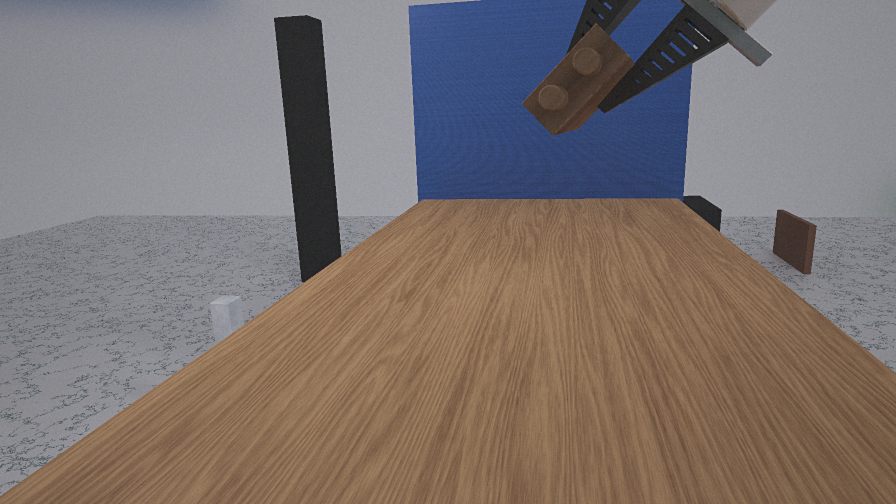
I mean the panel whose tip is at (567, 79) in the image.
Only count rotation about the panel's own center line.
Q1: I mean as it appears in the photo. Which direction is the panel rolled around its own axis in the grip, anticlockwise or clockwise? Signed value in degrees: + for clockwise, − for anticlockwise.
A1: +3

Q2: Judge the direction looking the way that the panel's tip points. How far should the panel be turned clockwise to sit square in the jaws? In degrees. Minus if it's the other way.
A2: +3

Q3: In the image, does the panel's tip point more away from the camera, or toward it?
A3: Toward
